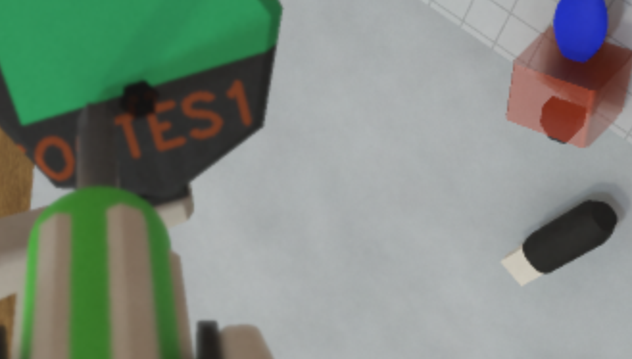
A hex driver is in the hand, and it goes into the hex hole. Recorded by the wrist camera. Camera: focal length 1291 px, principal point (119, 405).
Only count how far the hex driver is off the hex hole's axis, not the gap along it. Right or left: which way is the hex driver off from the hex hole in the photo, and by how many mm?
Left, 7.6 mm

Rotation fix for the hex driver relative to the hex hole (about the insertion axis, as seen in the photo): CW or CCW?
CCW

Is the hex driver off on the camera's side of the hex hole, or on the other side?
the other side
